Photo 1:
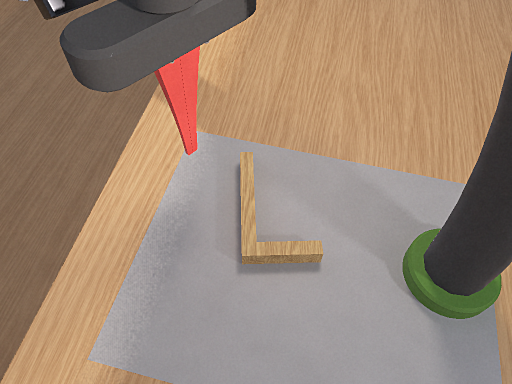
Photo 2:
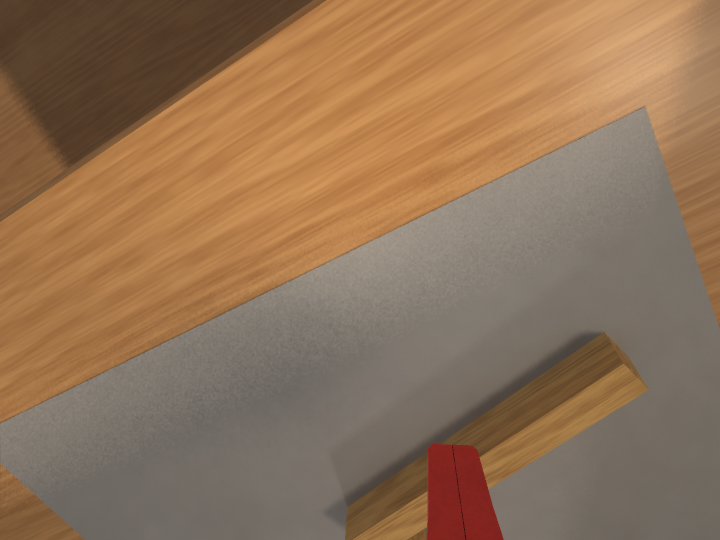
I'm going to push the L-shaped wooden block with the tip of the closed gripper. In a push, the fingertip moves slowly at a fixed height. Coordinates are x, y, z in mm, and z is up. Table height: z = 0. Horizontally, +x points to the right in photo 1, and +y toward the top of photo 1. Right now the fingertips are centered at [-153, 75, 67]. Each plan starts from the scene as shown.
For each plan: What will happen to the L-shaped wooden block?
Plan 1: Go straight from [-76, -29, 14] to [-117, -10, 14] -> It slides, and turns clockwise by about 10° (seen from above).
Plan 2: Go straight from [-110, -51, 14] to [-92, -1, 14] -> It slides along with almost no turn.
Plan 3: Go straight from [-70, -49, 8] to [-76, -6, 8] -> It slides along with almost no turn.
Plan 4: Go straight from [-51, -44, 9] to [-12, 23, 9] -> It slides, and turns counterclockwise by about 30° (seen from above).
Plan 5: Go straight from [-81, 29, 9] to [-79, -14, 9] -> It slides along with almost no turn.
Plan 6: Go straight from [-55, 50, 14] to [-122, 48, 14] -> It slides, and turns counterclockwise by about 25° (seen from above).
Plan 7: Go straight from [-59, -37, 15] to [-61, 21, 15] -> It slides, and turns counterclockwise by about 15° (seen from above).
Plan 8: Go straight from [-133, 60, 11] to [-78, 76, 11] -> It slides, and turns clockwise by about 20° (seen from above).
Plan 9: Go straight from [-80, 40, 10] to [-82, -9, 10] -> It slides along with almost no turn.
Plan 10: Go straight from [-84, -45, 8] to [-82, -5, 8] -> It slides along with almost no turn.
